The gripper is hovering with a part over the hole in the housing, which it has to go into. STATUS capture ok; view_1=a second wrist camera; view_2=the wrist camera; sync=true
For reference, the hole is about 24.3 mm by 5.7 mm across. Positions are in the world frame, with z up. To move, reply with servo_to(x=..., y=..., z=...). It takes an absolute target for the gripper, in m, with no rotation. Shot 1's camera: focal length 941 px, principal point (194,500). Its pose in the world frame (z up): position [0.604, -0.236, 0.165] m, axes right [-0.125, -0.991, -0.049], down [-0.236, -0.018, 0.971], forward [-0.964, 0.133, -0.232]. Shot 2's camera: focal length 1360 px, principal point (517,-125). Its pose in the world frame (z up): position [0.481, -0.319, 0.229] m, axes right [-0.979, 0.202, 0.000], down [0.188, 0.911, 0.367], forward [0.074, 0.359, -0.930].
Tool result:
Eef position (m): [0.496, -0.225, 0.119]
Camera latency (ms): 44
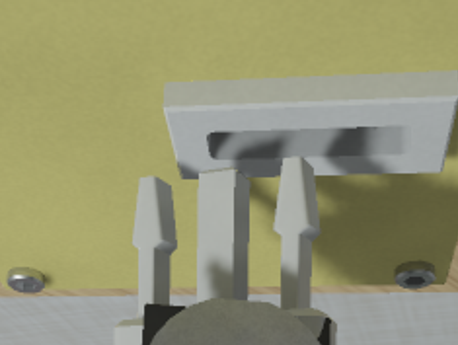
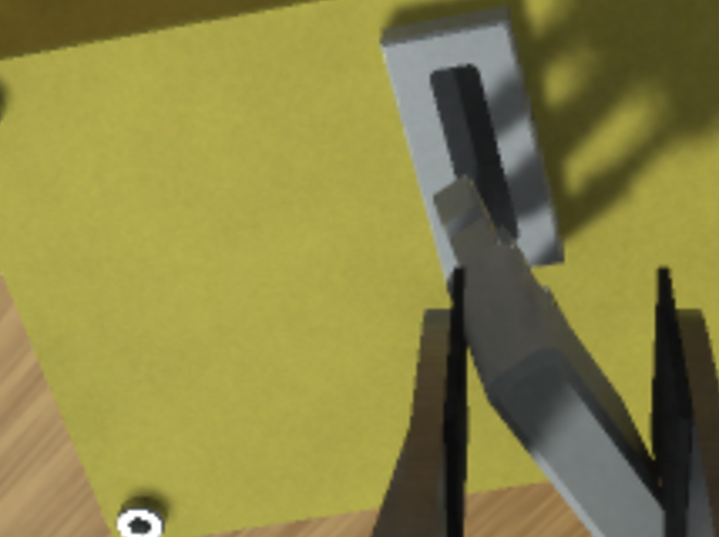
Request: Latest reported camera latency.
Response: 44 ms

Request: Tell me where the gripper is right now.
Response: [0.496, -0.225, 0.119]

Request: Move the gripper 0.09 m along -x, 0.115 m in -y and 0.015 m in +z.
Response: servo_to(x=0.406, y=-0.340, z=0.134)

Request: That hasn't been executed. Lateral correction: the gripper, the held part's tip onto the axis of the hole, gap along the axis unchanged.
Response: servo_to(x=0.496, y=-0.235, z=0.119)
